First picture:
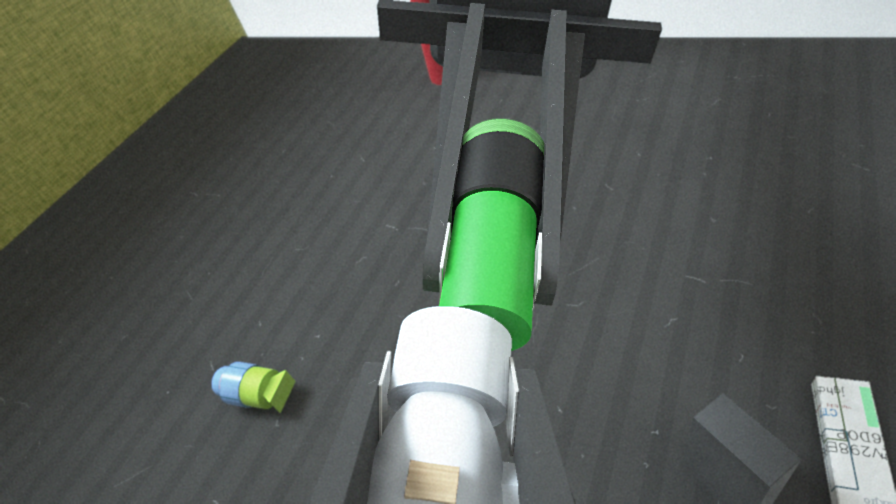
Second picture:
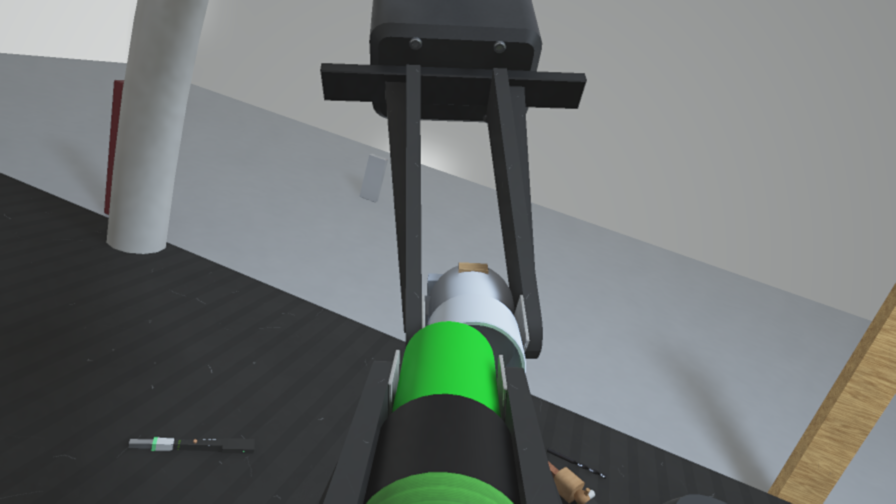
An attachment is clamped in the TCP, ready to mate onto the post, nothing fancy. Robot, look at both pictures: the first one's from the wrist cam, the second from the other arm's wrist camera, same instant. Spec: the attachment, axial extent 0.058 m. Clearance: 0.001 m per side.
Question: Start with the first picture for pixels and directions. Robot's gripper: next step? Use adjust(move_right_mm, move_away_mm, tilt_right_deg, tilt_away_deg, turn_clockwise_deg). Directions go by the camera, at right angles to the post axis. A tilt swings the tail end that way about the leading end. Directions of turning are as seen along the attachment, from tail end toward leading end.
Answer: adjust(6.6, -2.4, 0, 0, 0)
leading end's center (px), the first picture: (456, 336)
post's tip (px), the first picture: (483, 330)
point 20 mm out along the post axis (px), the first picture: (475, 406)
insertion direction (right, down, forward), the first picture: [0.13, -0.78, 0.61]
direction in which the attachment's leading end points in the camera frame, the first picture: [0.13, -0.78, 0.61]
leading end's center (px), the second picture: (473, 369)
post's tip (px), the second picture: (448, 362)
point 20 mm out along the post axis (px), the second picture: (450, 329)
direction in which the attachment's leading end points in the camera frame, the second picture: [-0.02, 0.30, -0.95]
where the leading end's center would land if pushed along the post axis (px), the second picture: (473, 371)
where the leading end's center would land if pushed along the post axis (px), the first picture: (456, 331)
